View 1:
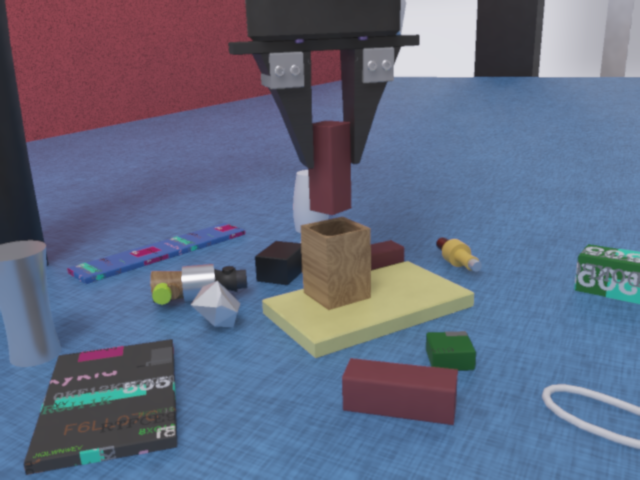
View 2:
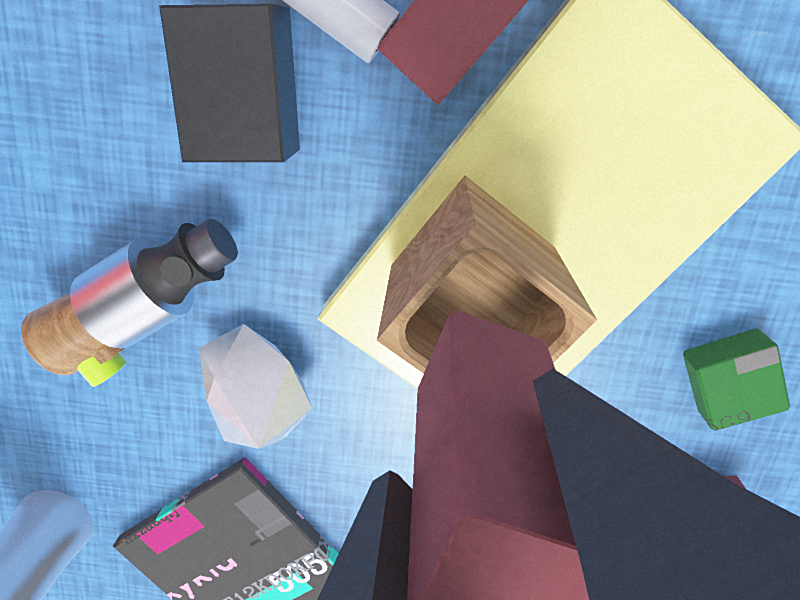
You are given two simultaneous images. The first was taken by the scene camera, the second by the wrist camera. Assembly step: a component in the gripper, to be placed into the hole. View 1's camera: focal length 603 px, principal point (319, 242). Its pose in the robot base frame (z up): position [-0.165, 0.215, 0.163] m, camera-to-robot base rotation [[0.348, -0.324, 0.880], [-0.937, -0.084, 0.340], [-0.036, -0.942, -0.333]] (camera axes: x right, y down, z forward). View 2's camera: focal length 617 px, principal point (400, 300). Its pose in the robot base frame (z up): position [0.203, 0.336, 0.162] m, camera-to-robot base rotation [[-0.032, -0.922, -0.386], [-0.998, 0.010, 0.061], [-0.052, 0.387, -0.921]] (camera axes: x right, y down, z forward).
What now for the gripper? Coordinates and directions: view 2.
Roll the component 18° clockwise, as seen from its back end. Then push it straight in.
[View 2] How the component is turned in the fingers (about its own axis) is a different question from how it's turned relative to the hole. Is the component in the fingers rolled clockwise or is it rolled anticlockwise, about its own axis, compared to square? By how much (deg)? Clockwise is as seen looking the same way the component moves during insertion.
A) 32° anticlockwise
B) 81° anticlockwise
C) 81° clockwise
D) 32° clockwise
A
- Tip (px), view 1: (330, 209)
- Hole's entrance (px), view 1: (334, 226)
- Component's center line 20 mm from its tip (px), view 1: (329, 175)
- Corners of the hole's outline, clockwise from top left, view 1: (306, 225), (341, 217), (364, 228), (327, 236)
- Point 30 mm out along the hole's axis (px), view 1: (333, 176)
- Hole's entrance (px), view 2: (485, 330)
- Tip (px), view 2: (480, 368)
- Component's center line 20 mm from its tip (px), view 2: (490, 435)
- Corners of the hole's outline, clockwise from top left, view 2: (477, 243), (578, 321), (491, 408), (394, 339)
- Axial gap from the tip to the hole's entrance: 11.1 mm
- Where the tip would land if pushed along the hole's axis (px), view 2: (477, 340)
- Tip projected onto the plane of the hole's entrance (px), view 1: (331, 227)
